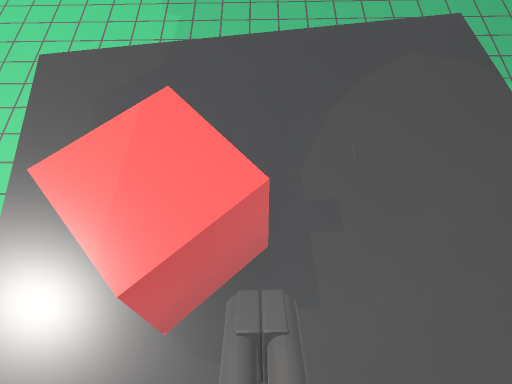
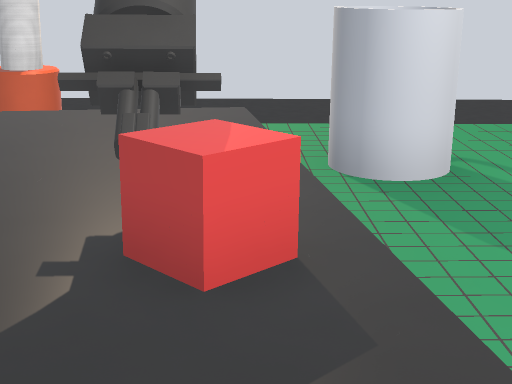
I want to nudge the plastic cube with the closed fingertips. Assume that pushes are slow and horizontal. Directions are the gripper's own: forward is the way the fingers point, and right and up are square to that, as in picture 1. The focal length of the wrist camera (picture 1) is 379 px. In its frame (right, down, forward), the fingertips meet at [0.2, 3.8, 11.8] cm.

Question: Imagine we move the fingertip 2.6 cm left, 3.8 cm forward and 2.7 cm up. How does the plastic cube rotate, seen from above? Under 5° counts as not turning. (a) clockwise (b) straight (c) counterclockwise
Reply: c

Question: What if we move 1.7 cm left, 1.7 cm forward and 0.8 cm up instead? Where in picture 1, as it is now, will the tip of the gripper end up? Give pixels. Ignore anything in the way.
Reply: [211, 263]

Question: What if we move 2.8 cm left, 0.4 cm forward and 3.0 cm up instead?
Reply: [164, 228]
